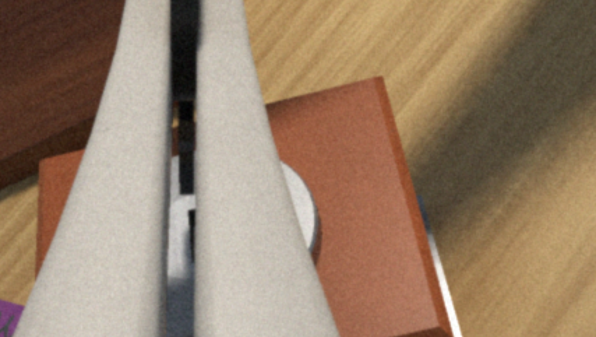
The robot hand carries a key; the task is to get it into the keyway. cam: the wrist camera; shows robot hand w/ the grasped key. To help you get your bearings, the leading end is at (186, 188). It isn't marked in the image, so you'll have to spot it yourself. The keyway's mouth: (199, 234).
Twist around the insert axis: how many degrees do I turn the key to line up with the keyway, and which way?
4°, counterclockwise

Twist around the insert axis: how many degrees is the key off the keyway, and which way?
4°, clockwise
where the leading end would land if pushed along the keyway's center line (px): (199, 220)

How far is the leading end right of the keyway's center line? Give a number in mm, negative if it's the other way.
1
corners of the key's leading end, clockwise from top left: (179, 181), (194, 181), (194, 195), (179, 195)
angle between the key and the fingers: 90 deg
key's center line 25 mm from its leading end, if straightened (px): (131, 48)
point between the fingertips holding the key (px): (185, 18)
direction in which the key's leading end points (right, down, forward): [0.00, 0.85, 0.53]

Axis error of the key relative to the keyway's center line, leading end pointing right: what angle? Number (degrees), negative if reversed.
-16

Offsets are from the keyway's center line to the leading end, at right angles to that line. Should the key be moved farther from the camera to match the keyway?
No

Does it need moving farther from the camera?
No.
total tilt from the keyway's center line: 16 deg
